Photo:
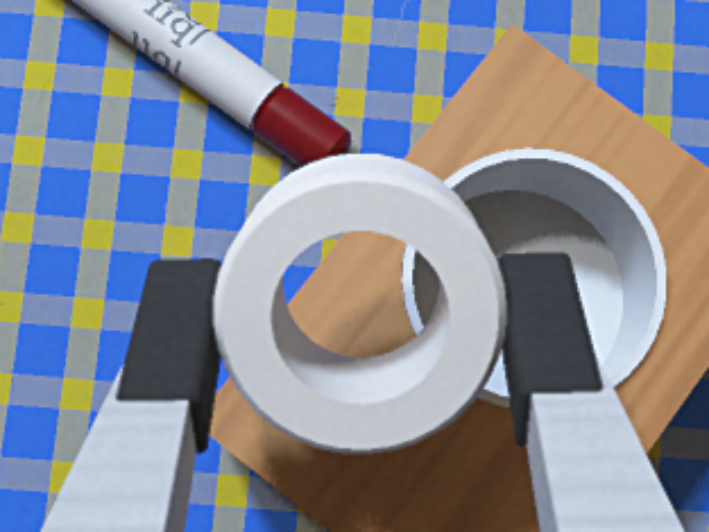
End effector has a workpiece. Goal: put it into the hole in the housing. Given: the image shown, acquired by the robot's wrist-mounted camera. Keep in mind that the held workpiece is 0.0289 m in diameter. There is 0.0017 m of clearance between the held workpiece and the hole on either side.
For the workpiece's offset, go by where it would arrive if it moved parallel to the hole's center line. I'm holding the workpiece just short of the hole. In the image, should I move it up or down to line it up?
up
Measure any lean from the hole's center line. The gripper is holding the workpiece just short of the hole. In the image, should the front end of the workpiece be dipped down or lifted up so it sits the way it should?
down
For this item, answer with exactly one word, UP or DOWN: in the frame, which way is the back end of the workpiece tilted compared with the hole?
DOWN
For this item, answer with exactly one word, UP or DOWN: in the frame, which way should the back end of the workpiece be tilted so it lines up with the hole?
UP
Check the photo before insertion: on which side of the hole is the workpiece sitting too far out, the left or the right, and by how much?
The left, 22.9 mm
